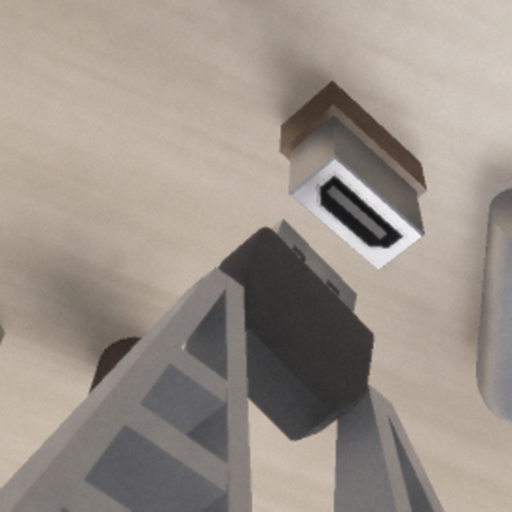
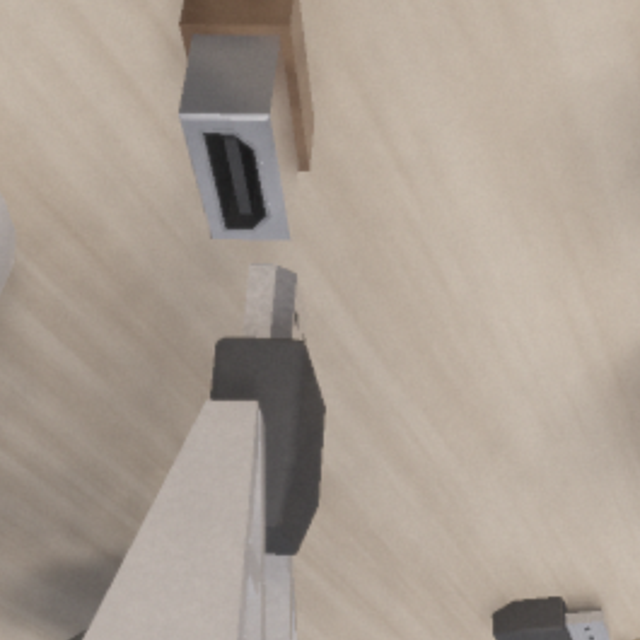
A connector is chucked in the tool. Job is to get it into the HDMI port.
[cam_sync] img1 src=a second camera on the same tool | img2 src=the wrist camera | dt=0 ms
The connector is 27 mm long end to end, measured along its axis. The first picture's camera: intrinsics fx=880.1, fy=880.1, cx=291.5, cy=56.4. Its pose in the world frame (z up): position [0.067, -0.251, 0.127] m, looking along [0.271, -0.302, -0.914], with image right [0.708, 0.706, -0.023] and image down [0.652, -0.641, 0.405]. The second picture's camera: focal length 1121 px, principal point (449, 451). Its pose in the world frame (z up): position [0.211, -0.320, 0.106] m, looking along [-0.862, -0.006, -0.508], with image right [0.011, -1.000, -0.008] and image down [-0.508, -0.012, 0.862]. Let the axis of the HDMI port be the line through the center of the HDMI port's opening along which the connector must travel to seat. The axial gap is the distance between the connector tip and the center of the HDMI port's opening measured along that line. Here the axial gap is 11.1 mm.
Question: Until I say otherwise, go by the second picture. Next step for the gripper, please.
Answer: Tilt the connector's rear end 13 degrees toward the viewer, pivoting on its tip. Shift the connector 6.0 mm to the left and 3.4 mm toward the viewer. Then guide it straight in.
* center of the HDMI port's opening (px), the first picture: (357, 216)
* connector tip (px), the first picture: (308, 265)
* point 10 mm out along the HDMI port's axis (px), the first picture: (360, 259)
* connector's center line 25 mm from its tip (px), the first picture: (273, 375)
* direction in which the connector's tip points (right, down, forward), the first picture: [0.17, -0.23, 0.96]
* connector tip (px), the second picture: (282, 293)
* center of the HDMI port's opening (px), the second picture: (237, 183)
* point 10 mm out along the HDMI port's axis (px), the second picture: (227, 255)
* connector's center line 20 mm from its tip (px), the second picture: (266, 474)
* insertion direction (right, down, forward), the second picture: [0.01, -0.86, 0.51]
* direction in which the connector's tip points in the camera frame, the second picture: [0.03, -0.95, 0.30]
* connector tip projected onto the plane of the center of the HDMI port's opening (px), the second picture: (290, 214)
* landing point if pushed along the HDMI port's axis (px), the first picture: (309, 217)
